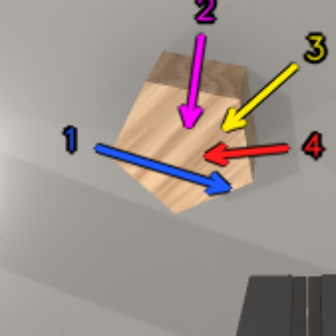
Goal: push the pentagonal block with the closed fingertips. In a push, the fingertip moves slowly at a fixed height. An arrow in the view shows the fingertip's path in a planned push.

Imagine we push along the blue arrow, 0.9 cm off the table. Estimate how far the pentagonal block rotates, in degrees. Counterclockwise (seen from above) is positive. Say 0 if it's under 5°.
25

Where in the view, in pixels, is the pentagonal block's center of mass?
[191, 128]

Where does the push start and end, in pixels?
From [98, 148] to [226, 187]
